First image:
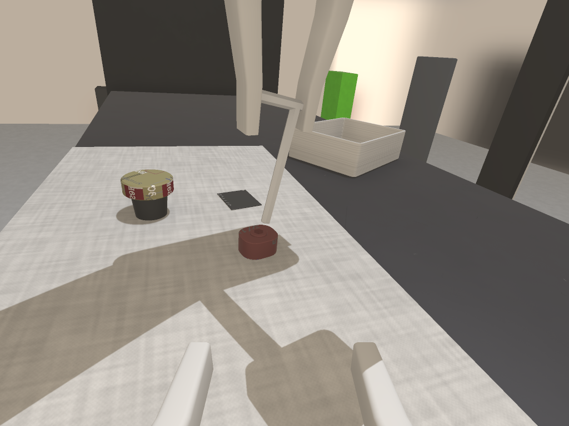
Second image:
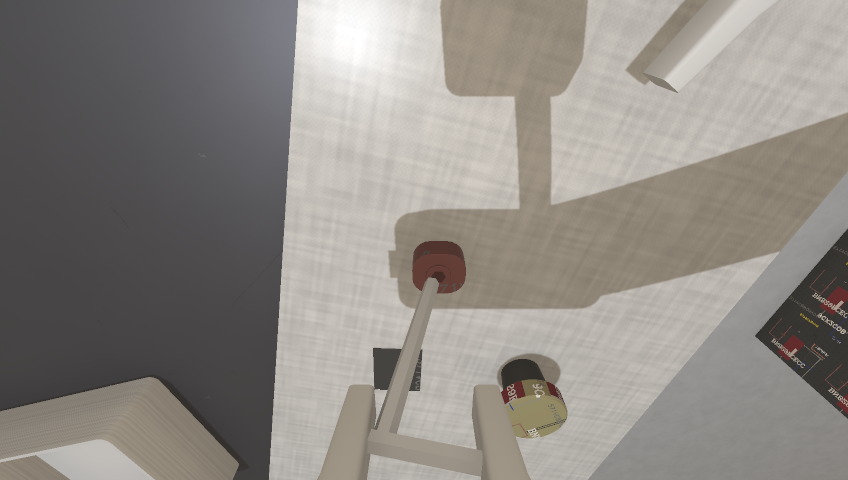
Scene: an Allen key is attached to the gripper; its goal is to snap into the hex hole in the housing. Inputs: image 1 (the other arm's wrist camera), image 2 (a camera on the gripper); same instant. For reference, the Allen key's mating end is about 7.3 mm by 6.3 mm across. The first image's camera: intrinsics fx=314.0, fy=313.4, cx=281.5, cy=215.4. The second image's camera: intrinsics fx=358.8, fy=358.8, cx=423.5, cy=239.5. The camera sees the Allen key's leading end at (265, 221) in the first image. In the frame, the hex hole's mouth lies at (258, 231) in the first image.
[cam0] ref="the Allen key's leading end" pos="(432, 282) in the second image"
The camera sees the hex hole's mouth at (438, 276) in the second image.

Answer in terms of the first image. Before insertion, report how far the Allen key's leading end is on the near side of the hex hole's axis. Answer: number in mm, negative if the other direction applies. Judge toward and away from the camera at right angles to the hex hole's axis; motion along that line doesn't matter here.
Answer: 1
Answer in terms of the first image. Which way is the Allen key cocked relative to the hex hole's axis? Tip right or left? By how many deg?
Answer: 10.1° left
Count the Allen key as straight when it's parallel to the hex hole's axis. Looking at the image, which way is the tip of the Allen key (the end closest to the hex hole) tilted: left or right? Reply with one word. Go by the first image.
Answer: left
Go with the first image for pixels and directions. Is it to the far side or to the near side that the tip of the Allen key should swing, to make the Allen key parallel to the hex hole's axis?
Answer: Far side
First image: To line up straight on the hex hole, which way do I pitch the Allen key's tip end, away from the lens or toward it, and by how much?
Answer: Away from the lens, 5.2°
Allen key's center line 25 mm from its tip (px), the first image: (273, 190)
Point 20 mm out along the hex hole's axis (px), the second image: (439, 300)
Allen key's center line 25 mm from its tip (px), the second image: (422, 314)
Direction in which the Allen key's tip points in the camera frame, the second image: [0.20, -0.46, 0.86]
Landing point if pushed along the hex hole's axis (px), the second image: (431, 272)
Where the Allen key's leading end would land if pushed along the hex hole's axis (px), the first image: (264, 232)
